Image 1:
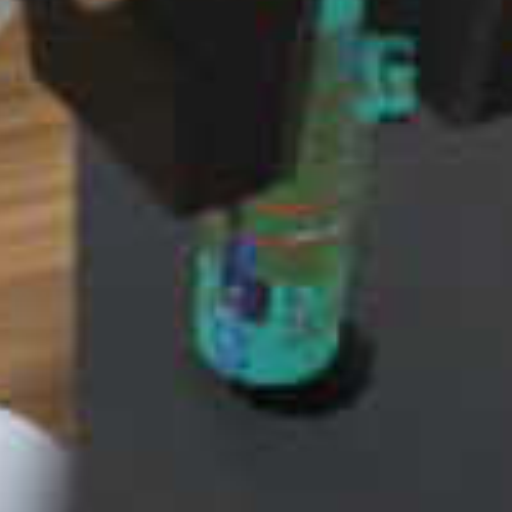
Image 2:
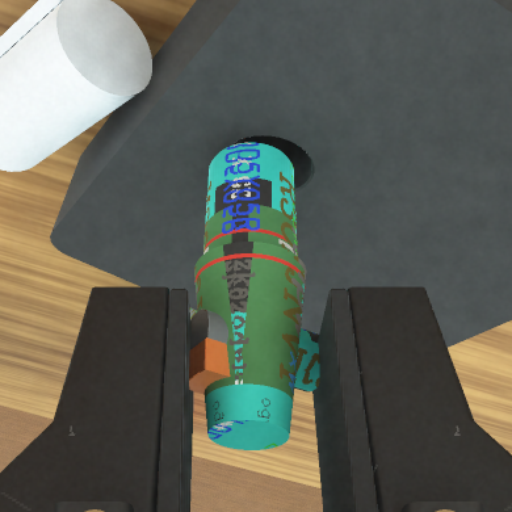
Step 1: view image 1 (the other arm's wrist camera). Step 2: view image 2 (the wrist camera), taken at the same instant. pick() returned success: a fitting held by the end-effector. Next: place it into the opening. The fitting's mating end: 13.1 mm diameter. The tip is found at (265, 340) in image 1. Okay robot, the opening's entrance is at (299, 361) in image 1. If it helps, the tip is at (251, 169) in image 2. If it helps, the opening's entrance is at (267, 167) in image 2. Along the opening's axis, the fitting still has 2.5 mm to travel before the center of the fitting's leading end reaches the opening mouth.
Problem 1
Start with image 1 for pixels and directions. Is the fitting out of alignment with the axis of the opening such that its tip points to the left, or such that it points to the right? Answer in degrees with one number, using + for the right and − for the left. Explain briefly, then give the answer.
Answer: Tip at (265, 340)
10 mm back along its center line: (274, 254)
If it were straight, that would be at (265, 259)
The difference has a component of 8.5 px to the right
At about 11.21 px/mm, that's 8.5 / 11.21 = 0.8 mm
Its tail end leans asin(0.8 / 10) = 5° that way, so its tip points to the left
Answer: -5
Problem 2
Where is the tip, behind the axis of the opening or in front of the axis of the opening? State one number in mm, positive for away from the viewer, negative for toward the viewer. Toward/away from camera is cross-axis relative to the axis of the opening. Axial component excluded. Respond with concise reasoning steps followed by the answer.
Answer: Image 1: tip at (265, 340), opening at (299, 361)
Image 2: tip at (251, 169), opening at (267, 167)
Let g be the gap along the axis, d the offset away from image 1's camera, and s the offset to the right in image 1
s ≈ -3.1 mm
In image 1 it looks 1.9 mm out along the axis: 0.72 g + 0.7 d + 0.01 s = 1.9
In image 2 it looks 0.7 mm out along the axis: 0.77 g - 0.53 d + 0.35 s = 0.7
Solving: g = 2.5 mm, d = 0.2 mm
Answer: 0.2
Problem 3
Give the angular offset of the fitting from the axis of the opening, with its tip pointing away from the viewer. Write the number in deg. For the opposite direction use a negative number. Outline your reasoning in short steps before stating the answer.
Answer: If it were straight, the fitting would be seen about 46° from end-on
It's seen about 51° from end-on
Its tail end leans 51 - 46 = 5° away from the viewer, so its tip points toward the viewer
Answer: -5
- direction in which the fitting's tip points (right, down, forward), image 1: [-0.07, 0.71, 0.70]
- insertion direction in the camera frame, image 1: [0.01, 0.66, 0.75]
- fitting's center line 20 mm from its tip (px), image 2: (250, 283)
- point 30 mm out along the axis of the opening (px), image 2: (245, 345)
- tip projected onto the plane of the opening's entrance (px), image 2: (252, 157)
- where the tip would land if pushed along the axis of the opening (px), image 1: (265, 359)
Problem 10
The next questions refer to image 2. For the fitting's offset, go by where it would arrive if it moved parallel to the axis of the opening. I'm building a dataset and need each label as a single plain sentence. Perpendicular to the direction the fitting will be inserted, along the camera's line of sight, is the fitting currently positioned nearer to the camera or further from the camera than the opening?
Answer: It is positioned nearer to the camera.
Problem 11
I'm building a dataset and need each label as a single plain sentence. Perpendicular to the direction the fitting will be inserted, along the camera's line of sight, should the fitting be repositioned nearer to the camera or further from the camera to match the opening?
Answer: It should be repositioned further from the camera.
